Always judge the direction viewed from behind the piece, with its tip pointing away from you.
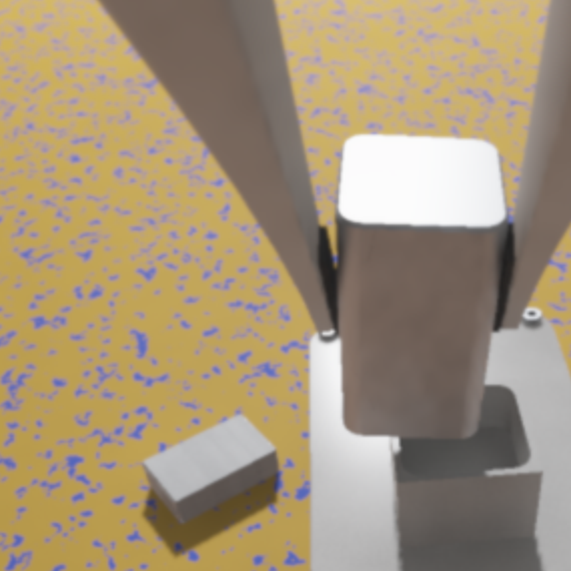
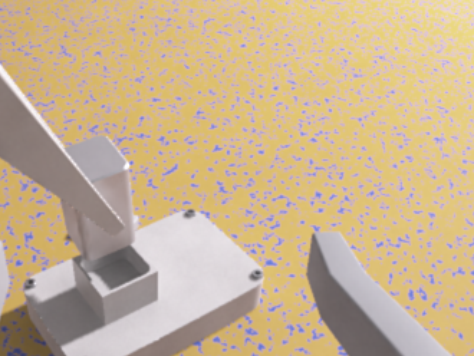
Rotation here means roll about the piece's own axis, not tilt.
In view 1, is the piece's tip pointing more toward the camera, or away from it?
Away

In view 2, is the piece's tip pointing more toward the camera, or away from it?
Away

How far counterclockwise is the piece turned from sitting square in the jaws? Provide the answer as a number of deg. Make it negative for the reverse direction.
0

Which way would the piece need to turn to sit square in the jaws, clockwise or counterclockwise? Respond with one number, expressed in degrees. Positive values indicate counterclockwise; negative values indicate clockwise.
0
